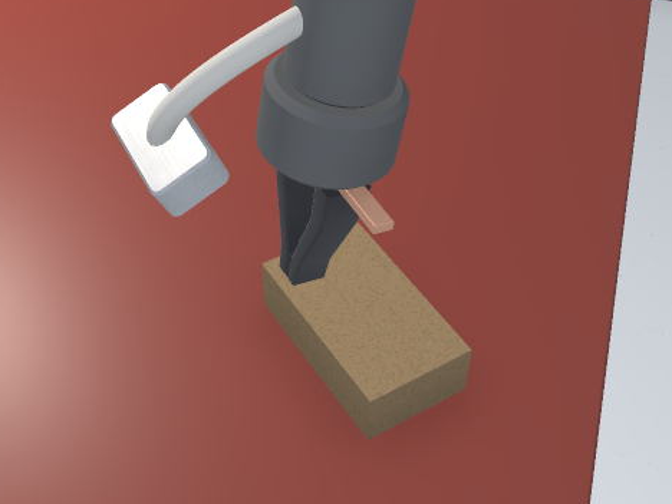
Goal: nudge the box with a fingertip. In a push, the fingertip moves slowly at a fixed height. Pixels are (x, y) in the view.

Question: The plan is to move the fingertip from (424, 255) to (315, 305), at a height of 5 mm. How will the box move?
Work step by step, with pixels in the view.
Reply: In the view, it goes mostly left.
The center of mass is at (362, 325). Projected to the push's height, it's at (361, 340).
The push's line passes above the center of mass.
Pushing left, above the center of mass, turns it counterclockwise.
Answer: It slides, and turns counterclockwise by about 35° (seen from above).
